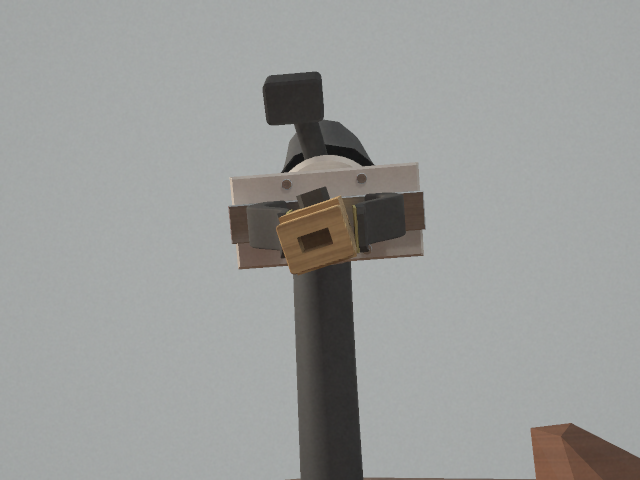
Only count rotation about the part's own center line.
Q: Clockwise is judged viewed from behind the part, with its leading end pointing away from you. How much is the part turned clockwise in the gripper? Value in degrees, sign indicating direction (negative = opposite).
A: 14
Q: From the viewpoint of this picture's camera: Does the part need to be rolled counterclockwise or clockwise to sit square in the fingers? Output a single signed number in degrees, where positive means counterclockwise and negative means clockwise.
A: -14
